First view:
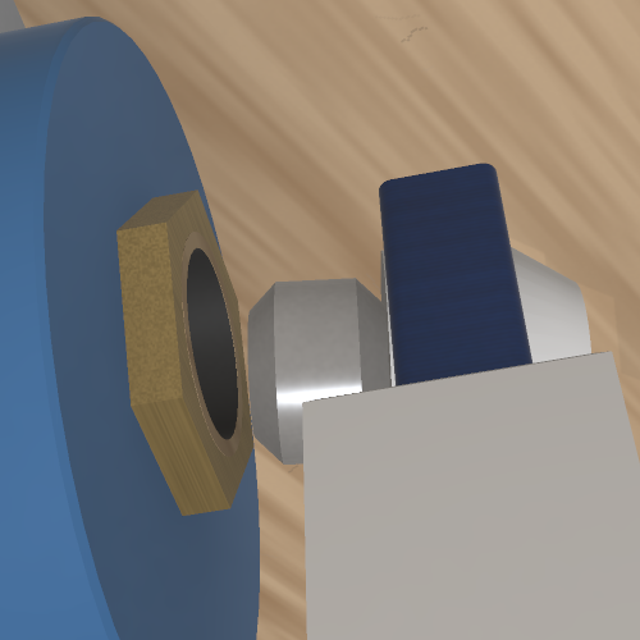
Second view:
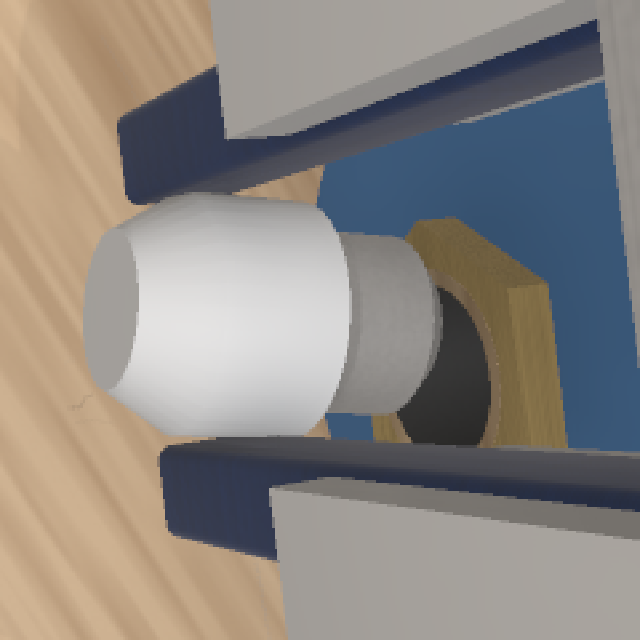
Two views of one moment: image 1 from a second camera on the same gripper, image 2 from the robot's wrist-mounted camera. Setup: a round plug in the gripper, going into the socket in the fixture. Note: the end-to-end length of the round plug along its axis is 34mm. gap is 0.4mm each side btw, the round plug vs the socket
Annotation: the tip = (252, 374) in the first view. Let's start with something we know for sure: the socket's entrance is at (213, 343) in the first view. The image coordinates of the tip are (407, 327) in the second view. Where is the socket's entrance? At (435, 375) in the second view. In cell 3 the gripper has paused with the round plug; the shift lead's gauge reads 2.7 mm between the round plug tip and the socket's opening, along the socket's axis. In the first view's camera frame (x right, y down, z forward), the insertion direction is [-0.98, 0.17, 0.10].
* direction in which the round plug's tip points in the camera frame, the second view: [0.92, 0.05, 0.39]
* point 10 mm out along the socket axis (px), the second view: (355, 387)

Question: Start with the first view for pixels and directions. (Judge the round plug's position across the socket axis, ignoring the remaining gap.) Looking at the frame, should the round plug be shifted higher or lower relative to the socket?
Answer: Higher

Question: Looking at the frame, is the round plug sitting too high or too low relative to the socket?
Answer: Too low

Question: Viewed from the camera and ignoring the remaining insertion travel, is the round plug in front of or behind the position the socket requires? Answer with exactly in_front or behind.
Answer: behind

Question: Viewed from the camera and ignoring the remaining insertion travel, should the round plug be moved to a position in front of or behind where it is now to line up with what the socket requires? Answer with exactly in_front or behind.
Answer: in_front
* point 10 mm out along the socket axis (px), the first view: (309, 327)
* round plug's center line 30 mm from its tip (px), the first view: (540, 359)
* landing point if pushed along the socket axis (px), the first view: (227, 378)
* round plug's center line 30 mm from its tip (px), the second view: (147, 311)
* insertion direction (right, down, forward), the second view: [0.91, -0.12, 0.39]
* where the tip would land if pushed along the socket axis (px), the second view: (428, 324)

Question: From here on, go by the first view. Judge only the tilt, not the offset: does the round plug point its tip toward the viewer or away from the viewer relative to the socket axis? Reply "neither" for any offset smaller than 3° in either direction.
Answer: toward

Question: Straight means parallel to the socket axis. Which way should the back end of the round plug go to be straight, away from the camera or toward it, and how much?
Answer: Toward the camera, 7 degrees.

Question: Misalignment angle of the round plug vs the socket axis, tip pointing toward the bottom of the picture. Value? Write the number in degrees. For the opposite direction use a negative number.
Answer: -7
